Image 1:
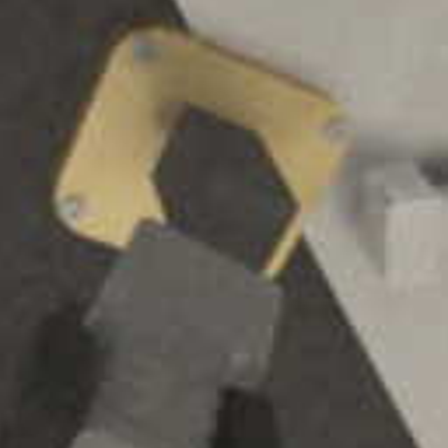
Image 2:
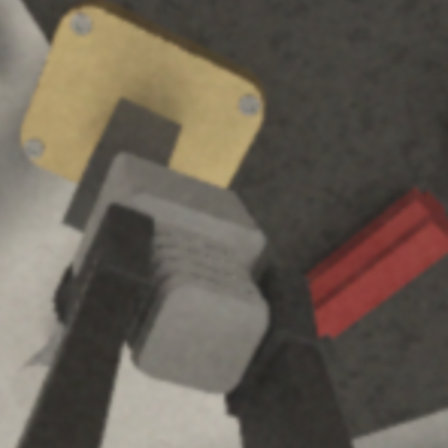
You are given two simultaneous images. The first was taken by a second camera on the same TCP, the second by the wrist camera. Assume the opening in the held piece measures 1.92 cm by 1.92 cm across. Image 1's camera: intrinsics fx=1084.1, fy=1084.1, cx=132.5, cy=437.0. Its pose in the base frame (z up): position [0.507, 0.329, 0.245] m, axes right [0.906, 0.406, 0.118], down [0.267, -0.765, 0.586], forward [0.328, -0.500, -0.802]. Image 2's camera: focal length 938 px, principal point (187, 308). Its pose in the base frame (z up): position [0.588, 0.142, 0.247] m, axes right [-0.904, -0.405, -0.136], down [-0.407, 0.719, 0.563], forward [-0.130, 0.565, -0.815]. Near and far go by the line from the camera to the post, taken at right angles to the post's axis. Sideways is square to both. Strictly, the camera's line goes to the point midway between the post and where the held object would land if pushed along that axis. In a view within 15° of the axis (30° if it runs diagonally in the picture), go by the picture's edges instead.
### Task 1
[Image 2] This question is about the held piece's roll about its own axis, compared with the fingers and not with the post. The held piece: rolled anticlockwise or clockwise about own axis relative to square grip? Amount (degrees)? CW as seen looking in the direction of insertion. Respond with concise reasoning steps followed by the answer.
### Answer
Across its leading end, its midline runs from (92, 210) to (211, 249)
Square in the fingers, that would run from (92, 210) to (211, 249)
So it's rolled about 0°
=> 0°
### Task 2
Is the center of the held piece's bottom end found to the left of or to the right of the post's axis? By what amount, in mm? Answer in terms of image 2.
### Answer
11.4 mm right
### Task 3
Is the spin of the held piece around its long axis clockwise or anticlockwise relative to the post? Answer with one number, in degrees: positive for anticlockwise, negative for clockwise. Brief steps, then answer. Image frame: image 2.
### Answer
Across its leading end, its midline runs from (92, 210) to (211, 249)
Matched to the post, that would run from (92, 210) to (211, 249)
So it's rolled about 0°
=> 0
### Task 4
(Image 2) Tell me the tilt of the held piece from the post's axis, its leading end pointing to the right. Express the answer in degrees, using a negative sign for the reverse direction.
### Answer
-16
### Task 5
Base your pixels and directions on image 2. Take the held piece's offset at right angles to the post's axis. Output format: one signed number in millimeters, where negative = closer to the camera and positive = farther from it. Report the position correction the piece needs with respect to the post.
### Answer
10.4
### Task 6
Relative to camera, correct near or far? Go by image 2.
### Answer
Far
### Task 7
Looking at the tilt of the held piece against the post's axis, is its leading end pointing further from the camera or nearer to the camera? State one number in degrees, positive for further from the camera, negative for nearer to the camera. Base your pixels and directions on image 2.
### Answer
13
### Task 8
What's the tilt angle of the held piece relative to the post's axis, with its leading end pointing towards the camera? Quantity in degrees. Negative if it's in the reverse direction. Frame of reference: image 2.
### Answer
-13
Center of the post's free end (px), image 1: (238, 231)
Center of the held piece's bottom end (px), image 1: (181, 307)
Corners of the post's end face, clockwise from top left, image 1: (218, 173), (301, 206), (257, 285), (176, 256)
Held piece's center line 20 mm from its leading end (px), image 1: (158, 372)
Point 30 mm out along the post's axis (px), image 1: (271, 305)
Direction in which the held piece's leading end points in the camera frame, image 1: [0.23, -0.65, 0.72]
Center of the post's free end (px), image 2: (108, 209)
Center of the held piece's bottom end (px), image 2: (153, 230)
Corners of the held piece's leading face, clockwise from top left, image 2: (117, 149), (238, 192), (186, 303), (68, 268)
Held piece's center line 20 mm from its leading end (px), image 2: (171, 269)
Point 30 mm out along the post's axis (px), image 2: (80, 275)
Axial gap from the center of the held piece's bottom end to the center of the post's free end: 18.5 mm
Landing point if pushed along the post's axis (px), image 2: (166, 191)
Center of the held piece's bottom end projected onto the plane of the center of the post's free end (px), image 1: (166, 262)
